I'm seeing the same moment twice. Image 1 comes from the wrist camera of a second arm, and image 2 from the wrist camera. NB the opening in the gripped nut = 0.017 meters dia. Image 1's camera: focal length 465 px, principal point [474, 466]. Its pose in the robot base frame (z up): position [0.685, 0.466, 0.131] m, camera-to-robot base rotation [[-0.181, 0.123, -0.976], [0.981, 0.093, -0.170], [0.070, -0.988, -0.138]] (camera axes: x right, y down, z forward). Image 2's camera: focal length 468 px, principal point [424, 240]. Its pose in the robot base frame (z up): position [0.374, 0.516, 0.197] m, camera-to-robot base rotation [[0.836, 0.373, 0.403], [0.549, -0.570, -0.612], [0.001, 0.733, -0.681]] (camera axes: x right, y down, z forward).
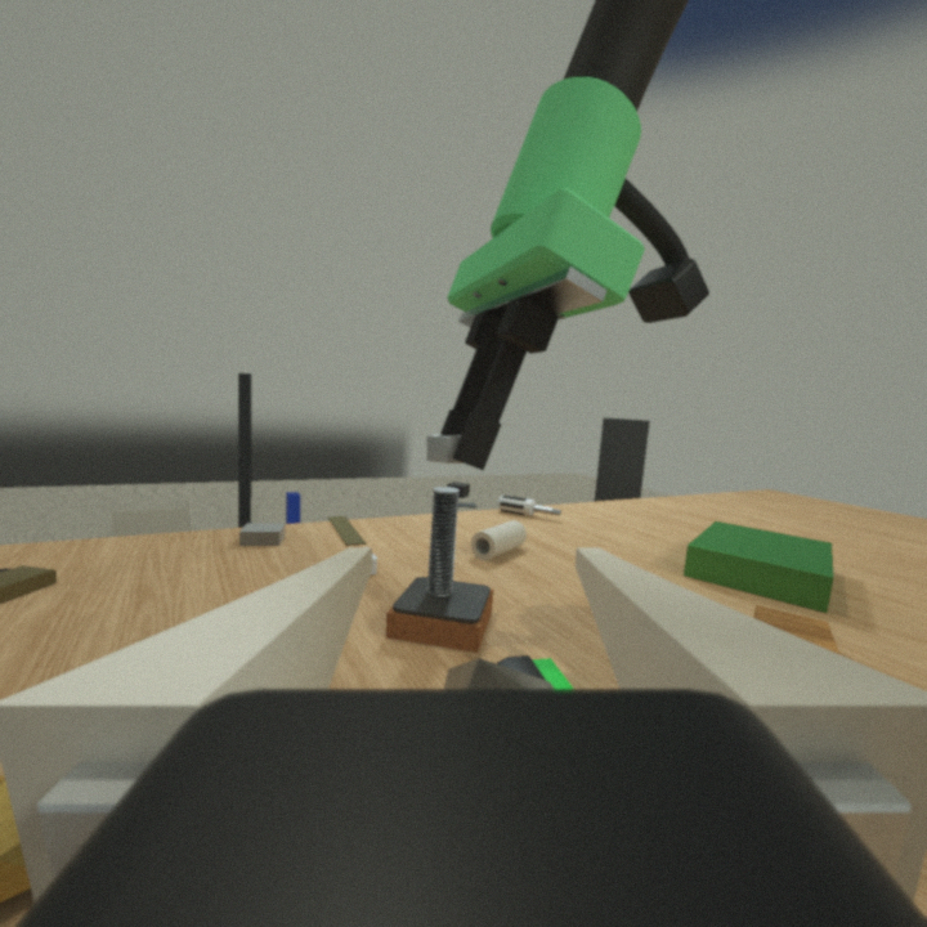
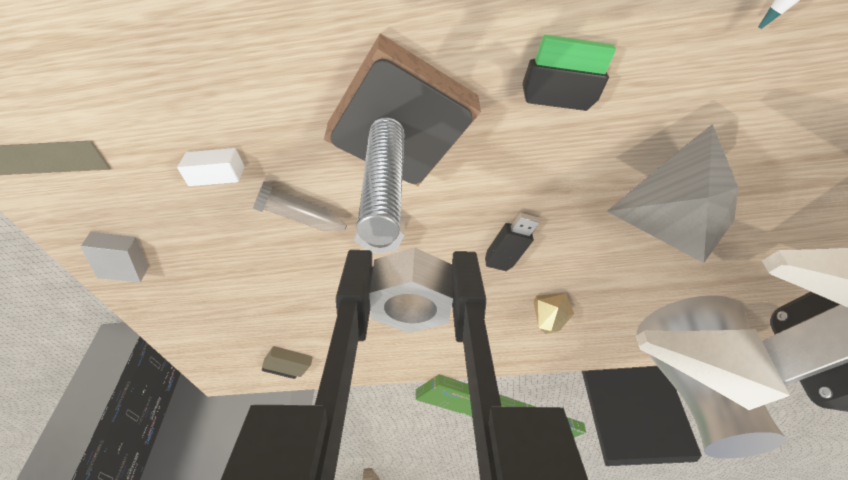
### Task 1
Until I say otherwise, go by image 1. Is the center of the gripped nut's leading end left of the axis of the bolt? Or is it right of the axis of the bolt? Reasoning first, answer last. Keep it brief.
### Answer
Leading end at [452, 460], bolt at [446, 489]
Gap along the axis ≈ 18.6 mm
Pushed straight on, it lands at [450, 494]
Its miss has a component of 5.0 px right
Scale that way ≈ 1.76 px/mm
Offset = 5.0 / 1.76 = 2.8 mm
=> Right
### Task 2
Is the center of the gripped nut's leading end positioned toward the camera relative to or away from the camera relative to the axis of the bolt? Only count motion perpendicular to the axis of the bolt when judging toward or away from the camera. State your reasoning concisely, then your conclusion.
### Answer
Image 1: leading end at [452, 460], bolt at [446, 489]
Image 2: leading end at [412, 275], bolt at [378, 231]
Let g be the gap along the axis, d the offset away from image 1's camera, and s the offset to the right in image 1
s ≈ 2.8 mm
In image 1 it looks 15.9 mm out along the axis: 0.98 g + 0.19 d = 15.9
In image 2 it looks 12.9 mm across the axis (right is positive): -0.98 d + 0.22 s = 12.9
Solving: g = 18.7 mm, d = -12.5 mm
=> Toward
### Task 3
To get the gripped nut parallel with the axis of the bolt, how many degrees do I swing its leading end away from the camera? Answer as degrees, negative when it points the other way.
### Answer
2
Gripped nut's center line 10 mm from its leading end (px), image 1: [453, 442]
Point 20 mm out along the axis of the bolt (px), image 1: [448, 455]
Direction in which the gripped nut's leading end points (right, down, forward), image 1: [-0.03, 0.99, 0.11]
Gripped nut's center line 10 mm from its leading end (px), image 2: [411, 299]
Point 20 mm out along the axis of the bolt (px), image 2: [374, 275]
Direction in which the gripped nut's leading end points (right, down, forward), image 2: [0.04, -0.75, 0.66]
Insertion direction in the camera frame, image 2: [0.00, -0.73, 0.68]
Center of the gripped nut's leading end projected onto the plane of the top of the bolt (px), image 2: [413, 234]
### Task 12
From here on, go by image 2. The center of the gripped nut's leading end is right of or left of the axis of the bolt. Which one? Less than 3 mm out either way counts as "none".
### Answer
Right
